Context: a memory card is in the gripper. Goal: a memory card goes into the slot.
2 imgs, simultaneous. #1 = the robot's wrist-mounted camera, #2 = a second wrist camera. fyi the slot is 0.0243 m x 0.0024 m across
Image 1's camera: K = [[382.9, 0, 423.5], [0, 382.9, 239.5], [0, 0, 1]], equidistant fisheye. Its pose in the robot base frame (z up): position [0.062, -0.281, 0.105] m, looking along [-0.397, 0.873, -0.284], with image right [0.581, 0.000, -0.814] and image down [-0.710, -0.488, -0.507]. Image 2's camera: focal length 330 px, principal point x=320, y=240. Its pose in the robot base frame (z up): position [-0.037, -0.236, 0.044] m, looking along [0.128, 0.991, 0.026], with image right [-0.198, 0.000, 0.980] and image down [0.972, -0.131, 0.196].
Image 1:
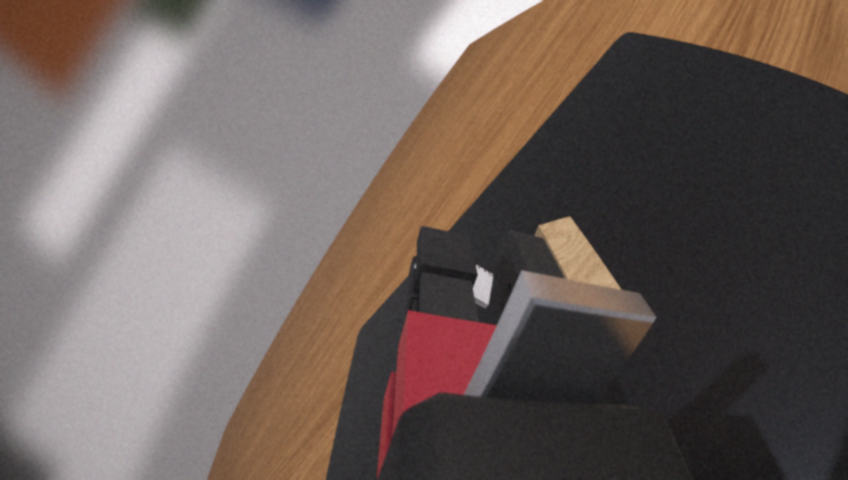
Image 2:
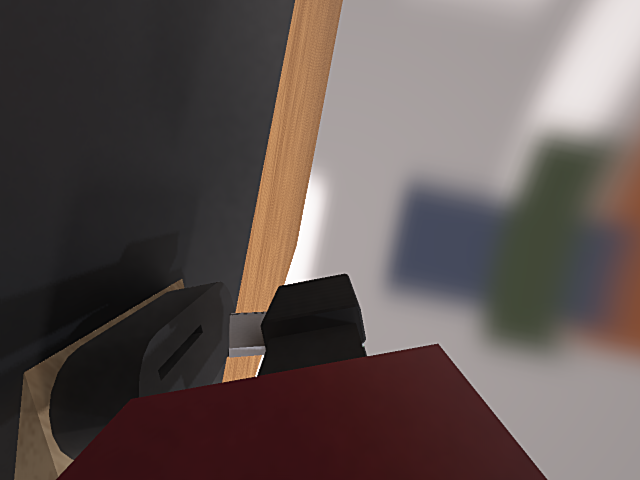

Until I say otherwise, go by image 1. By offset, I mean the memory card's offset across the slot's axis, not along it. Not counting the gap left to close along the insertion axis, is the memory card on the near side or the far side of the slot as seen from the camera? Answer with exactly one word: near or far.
far
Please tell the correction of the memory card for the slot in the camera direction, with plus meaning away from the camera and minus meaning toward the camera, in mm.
-4.1 mm
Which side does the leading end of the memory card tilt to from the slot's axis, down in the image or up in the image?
Down
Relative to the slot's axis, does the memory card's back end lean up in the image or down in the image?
Up
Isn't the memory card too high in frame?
Yes
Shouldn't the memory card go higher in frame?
No
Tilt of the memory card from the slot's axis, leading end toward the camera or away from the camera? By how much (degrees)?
Toward, 5°
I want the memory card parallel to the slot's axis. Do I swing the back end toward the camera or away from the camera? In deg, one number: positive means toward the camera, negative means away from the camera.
5
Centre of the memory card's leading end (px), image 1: x=489, y=290
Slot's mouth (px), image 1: x=513, y=301
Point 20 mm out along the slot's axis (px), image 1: x=467, y=293
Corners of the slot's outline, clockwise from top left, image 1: x=509, y=282, x=520, y=319, x=518, y=323, x=507, y=286
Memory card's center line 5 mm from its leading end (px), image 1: x=479, y=284
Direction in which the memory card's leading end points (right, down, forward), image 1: [0.87, 0.50, -0.01]
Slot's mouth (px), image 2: x=183, y=348
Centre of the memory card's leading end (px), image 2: x=229, y=332
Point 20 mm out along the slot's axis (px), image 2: x=265, y=333
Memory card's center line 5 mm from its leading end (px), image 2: x=249, y=331
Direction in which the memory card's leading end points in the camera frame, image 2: [-0.97, -0.01, -0.25]
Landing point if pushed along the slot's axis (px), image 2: x=191, y=339
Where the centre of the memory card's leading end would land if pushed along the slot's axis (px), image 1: x=511, y=294
